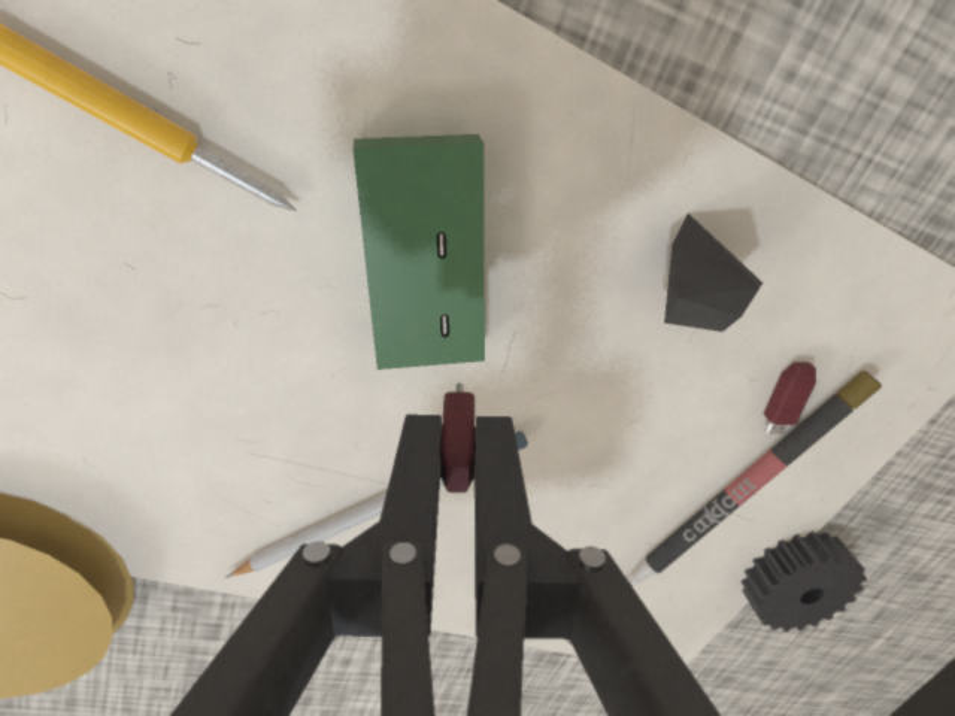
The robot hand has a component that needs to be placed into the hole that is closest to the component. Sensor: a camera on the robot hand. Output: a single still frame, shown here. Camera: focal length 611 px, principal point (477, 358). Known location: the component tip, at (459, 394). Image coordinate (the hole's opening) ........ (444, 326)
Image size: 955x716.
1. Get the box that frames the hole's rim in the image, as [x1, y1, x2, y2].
[440, 314, 449, 337]
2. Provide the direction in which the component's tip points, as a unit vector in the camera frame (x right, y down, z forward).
[-0.01, -0.52, 0.85]
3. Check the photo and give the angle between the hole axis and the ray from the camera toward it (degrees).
29°
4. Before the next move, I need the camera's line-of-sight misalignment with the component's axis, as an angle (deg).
35°
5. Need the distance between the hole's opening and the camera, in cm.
20.4 cm
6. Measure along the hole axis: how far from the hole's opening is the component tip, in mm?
41 mm
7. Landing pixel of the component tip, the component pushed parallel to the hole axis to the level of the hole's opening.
(445, 325)
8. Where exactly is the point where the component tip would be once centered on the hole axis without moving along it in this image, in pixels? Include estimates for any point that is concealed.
(458, 395)
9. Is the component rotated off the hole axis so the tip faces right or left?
right
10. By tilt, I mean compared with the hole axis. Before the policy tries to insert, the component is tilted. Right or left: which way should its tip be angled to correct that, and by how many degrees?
Left, 7 degrees
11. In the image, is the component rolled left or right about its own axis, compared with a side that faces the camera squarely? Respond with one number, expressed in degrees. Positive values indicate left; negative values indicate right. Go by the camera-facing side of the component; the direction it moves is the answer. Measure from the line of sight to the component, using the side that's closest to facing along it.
0
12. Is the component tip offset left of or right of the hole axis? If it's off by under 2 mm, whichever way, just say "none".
none
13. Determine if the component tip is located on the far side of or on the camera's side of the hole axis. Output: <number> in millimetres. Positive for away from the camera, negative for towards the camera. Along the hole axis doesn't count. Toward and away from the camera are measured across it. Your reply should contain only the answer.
0
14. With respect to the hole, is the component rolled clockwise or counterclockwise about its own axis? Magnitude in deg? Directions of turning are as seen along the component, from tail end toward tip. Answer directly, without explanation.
clockwise, 3°
